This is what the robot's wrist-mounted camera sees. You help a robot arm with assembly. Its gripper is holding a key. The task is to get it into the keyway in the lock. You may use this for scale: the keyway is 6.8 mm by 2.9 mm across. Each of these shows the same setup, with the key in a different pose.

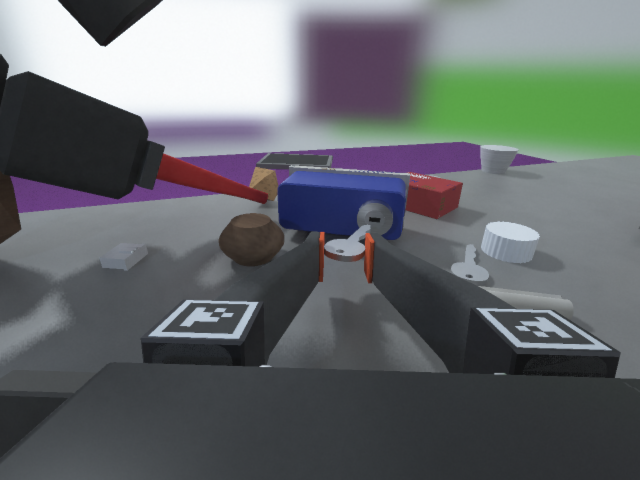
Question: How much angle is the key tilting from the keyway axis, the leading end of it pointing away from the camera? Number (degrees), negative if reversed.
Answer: 1.8

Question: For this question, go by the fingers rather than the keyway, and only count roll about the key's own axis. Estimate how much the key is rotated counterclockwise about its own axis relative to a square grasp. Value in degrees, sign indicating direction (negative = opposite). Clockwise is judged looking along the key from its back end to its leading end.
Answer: -1.3

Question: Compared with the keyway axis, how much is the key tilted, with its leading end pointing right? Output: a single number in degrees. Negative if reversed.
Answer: 13.5

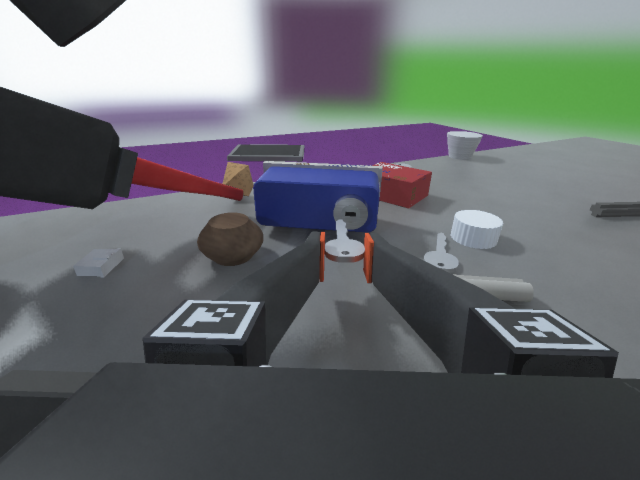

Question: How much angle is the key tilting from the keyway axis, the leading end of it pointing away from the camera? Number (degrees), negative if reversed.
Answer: 3.8

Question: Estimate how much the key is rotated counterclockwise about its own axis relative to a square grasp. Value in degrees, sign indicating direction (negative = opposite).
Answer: 0.4

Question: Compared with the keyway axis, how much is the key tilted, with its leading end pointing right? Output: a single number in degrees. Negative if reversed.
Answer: -6.6

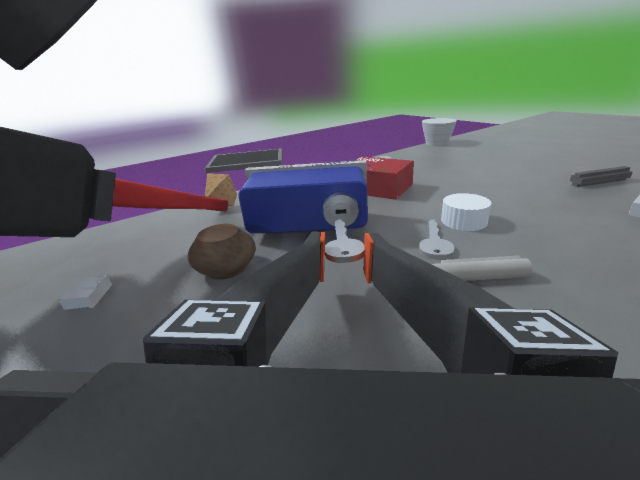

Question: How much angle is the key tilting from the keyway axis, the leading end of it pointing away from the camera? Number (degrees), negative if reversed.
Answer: 3.1

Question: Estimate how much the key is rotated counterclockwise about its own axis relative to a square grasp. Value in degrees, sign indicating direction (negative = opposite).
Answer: 5.6

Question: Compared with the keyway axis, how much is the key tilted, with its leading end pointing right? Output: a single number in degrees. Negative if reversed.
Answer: -2.5

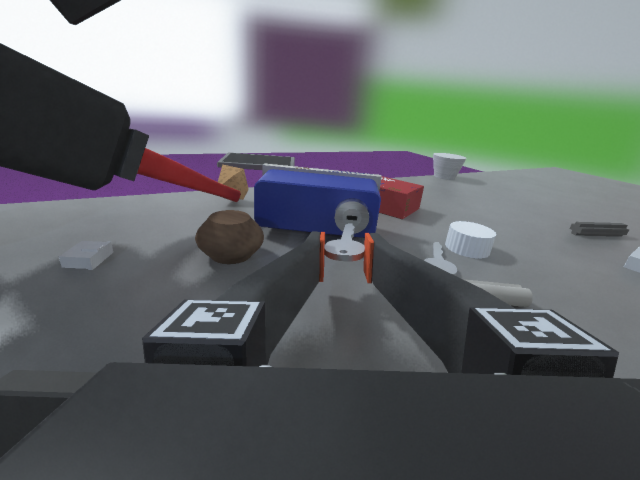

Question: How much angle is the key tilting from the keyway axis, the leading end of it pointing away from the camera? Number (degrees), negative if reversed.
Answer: 3.2

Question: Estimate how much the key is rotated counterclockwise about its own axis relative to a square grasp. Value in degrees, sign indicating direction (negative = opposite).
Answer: -0.4

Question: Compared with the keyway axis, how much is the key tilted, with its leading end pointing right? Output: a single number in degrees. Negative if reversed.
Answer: 4.8

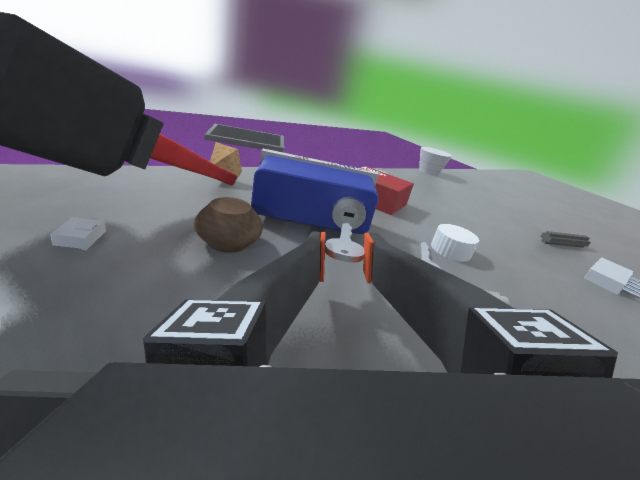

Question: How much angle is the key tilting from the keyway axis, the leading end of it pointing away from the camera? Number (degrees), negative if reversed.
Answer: 7.5

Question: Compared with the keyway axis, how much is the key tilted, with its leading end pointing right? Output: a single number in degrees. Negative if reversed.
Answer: 3.7

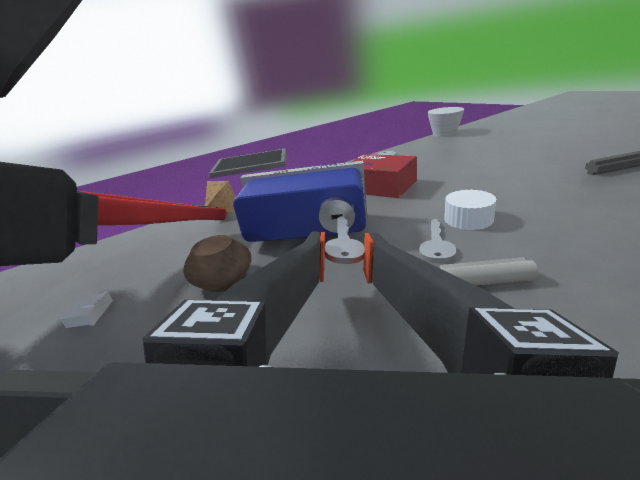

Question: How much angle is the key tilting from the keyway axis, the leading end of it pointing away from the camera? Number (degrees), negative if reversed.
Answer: 1.3

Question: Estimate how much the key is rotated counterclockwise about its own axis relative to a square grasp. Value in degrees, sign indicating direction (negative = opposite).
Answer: 0.0

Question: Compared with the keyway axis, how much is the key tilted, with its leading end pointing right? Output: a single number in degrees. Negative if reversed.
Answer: -1.5

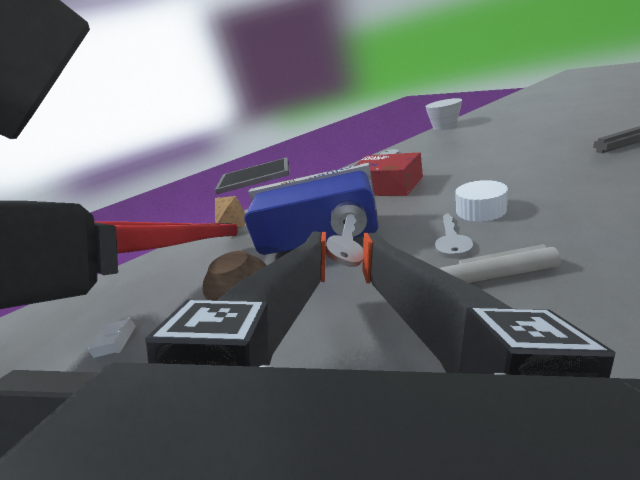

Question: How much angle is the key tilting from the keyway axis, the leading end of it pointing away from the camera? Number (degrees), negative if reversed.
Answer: -0.1

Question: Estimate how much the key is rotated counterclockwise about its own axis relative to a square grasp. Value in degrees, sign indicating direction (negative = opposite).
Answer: -17.8

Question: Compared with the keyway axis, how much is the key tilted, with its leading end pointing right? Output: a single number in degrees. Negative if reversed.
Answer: 9.0

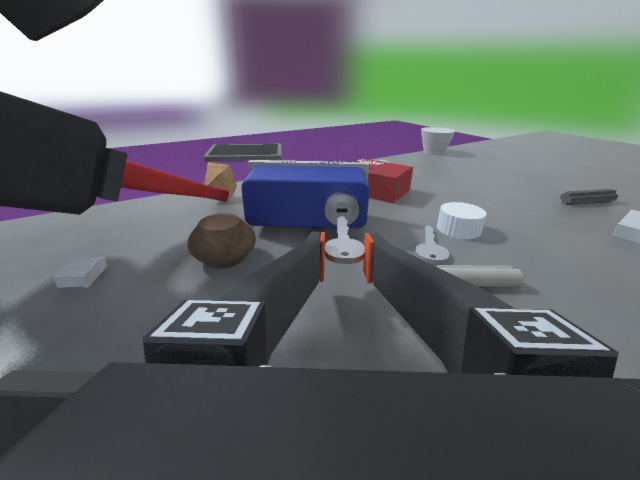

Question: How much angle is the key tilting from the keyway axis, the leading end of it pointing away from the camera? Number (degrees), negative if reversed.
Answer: 0.0

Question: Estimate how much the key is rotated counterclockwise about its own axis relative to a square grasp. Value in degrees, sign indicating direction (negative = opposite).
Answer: 0.0

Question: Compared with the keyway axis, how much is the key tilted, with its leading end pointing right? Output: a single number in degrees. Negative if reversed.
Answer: 0.0
